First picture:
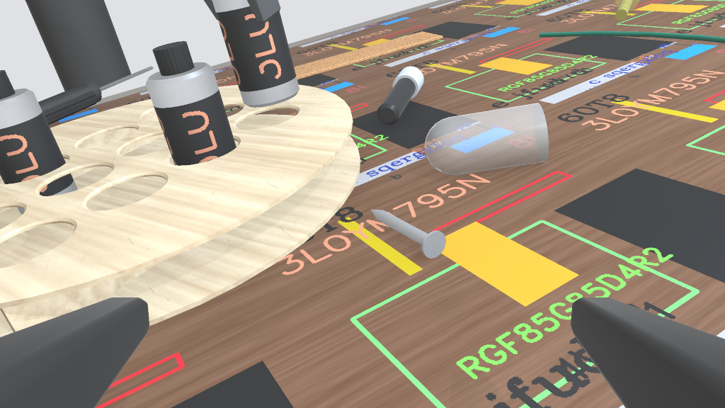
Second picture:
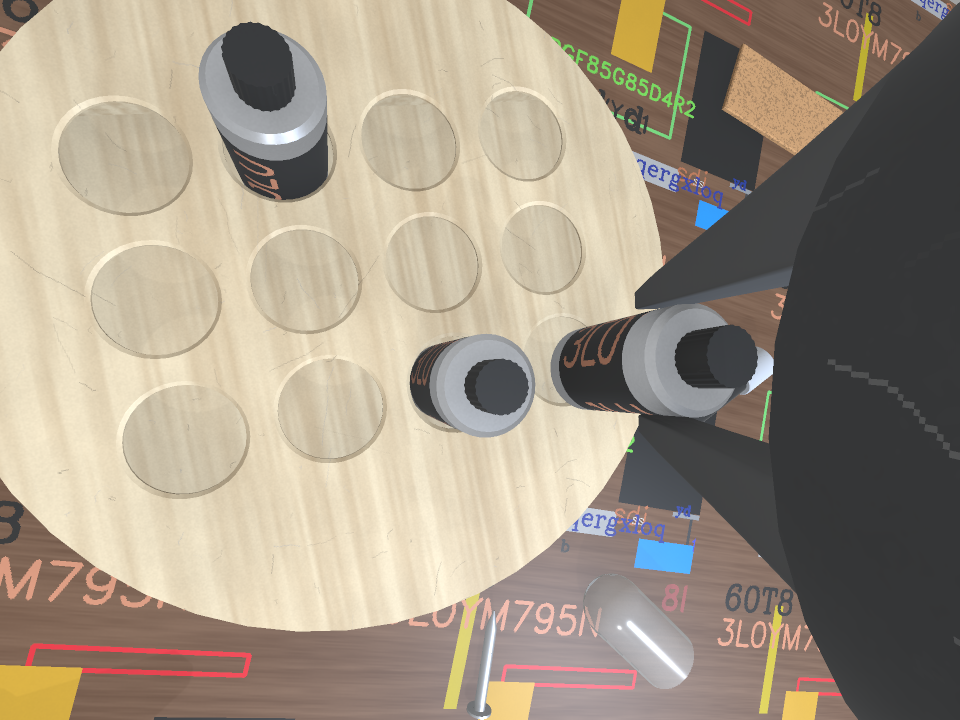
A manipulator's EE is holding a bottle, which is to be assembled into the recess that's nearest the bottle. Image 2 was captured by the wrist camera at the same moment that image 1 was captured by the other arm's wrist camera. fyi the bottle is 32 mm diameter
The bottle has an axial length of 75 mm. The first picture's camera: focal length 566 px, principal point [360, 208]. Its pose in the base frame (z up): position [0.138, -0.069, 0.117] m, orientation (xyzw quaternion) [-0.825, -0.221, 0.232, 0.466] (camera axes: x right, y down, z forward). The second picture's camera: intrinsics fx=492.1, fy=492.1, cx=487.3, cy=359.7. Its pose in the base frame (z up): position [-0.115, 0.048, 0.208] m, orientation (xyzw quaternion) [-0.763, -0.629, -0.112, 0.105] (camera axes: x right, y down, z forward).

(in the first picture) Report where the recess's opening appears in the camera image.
[266, 116]

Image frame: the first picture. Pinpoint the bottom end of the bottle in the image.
[272, 98]

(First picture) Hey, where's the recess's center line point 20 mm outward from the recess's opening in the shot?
[257, 82]

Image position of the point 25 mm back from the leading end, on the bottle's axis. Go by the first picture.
[259, 54]

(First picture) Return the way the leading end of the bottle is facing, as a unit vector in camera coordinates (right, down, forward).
[0.21, 0.88, 0.43]

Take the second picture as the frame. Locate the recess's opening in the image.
[564, 359]

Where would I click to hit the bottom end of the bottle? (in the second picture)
[585, 369]

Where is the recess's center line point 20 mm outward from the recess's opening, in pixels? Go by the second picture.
[588, 358]

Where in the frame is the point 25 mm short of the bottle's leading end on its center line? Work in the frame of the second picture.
[620, 366]

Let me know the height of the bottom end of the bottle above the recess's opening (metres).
0.0094

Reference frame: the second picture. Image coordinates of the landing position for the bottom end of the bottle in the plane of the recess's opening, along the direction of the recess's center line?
[574, 369]

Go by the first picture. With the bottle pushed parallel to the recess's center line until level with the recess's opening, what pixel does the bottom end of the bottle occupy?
[276, 114]

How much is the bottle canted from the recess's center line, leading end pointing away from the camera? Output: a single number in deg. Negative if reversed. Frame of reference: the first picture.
-2

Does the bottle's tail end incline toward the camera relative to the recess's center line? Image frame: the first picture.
no

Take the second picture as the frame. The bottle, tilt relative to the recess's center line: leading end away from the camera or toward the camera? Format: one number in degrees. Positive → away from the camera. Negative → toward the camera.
0

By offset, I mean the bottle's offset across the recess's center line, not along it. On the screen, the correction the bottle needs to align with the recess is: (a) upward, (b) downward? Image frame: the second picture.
(a) upward

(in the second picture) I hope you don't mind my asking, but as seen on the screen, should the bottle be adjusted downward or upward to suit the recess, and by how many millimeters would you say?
Upward, 3.9 mm
